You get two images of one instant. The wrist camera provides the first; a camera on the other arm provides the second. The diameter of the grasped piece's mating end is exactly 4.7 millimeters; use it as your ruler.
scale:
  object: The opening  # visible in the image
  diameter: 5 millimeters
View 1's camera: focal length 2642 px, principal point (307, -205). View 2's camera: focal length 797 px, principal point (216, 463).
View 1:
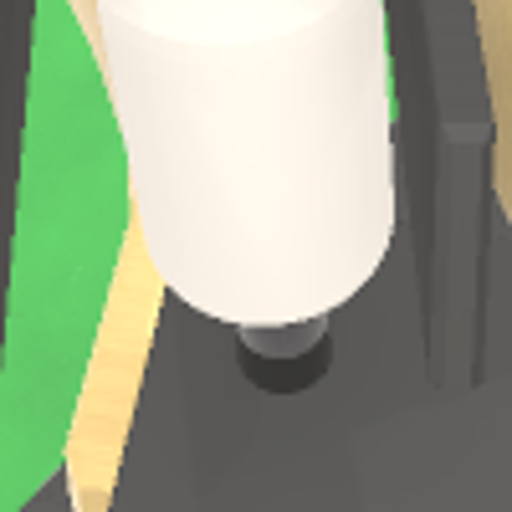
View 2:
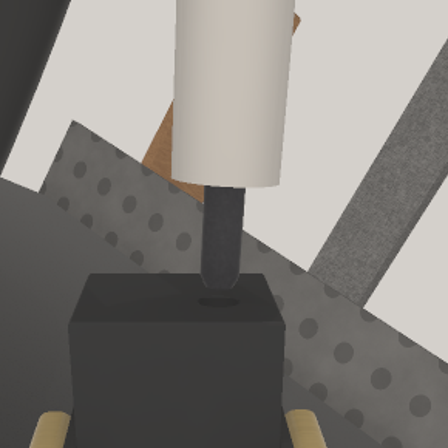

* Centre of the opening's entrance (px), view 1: (284, 349)
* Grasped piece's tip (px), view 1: (283, 330)
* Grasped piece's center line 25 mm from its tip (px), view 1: (249, 65)
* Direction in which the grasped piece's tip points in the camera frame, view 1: [0.05, 0.63, 0.77]
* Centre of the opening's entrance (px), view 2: (218, 301)
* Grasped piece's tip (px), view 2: (219, 286)
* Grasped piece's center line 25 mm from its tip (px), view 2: (232, 52)
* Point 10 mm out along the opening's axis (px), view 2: (219, 216)
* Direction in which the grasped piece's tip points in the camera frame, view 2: [-0.06, 0.90, 0.44]
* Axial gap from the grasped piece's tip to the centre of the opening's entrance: 2 mm
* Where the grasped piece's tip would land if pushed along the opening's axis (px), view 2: (218, 301)
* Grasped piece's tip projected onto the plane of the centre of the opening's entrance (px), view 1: (284, 347)

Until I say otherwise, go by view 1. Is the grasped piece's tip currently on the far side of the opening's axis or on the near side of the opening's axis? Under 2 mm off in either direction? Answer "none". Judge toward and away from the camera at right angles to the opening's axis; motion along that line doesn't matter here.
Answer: none
